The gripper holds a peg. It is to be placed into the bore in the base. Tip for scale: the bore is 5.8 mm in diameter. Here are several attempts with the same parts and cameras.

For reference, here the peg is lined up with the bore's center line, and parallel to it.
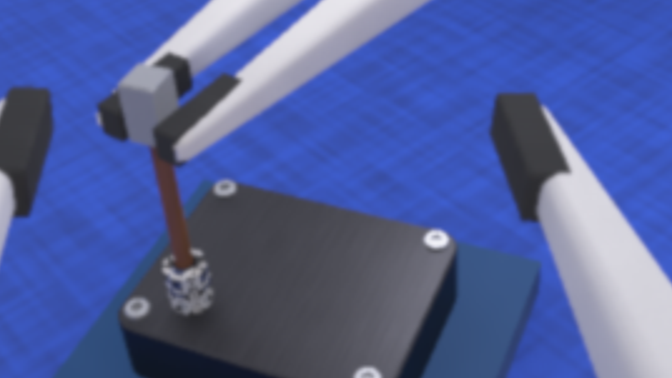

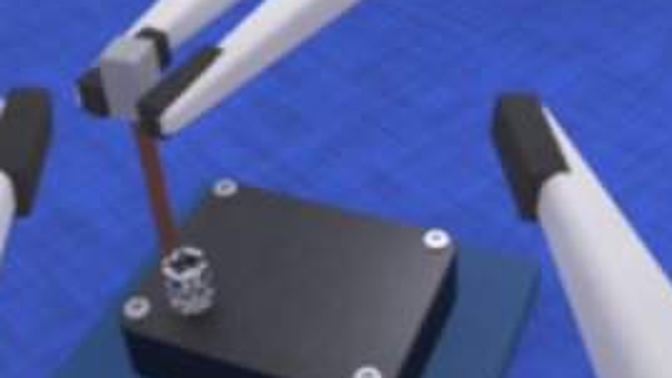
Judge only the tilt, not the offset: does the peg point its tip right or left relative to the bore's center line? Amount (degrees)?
0.0°
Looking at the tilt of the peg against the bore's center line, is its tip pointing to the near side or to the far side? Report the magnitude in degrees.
0.0°
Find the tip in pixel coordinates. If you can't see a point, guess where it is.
(169, 244)
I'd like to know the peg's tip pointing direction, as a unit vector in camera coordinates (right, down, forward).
[0.11, 0.77, 0.62]

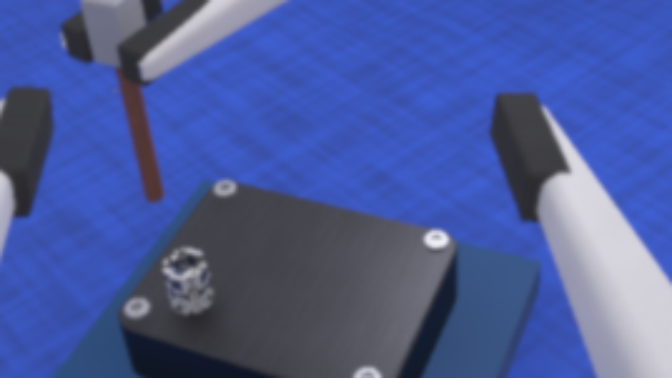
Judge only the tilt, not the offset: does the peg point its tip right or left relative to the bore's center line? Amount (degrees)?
0.0°
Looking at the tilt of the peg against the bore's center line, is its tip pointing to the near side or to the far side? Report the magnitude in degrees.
0.1° to the near side
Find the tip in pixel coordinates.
(155, 196)
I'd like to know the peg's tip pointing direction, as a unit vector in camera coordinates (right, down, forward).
[0.11, 0.78, 0.62]

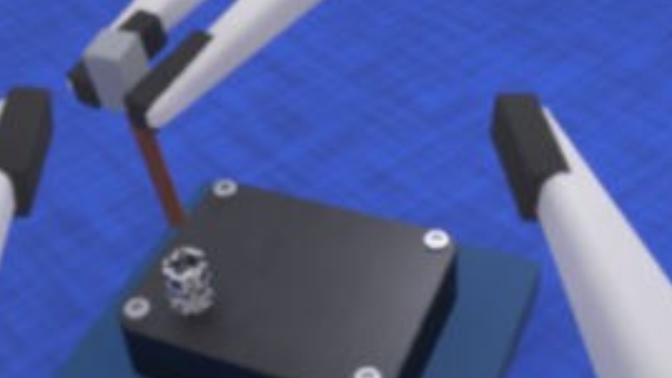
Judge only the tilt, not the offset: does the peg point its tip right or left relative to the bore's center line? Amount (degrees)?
6.0° right
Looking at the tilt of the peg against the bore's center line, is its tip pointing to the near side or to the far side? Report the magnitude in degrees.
5.0° to the far side
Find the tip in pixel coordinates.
(177, 220)
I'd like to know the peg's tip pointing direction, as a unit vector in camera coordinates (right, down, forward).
[0.19, 0.69, 0.69]

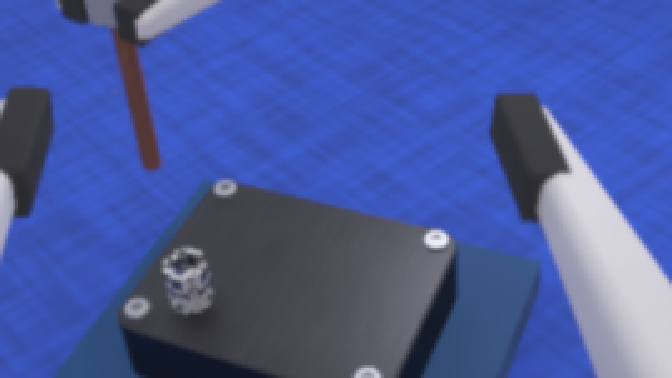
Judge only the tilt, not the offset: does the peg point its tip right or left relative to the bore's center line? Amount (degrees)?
0.0°
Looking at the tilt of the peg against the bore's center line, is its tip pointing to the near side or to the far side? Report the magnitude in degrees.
0.0°
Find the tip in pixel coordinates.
(152, 165)
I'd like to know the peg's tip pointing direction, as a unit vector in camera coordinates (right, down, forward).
[0.11, 0.77, 0.62]

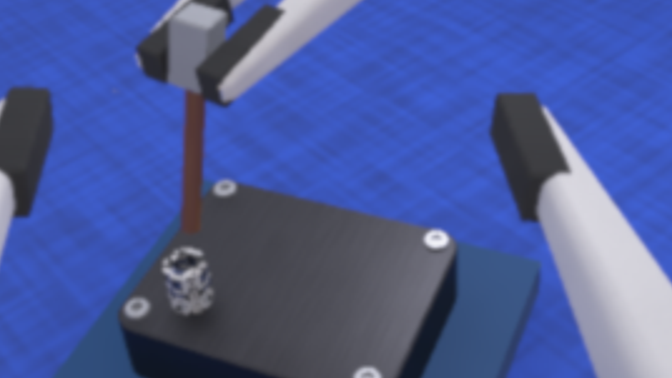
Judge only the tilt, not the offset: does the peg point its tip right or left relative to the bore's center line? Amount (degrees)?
10.6° left
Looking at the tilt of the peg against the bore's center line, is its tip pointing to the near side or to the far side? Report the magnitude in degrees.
2.5° to the near side
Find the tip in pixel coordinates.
(190, 228)
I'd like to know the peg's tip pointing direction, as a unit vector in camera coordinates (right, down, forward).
[-0.07, 0.82, 0.56]
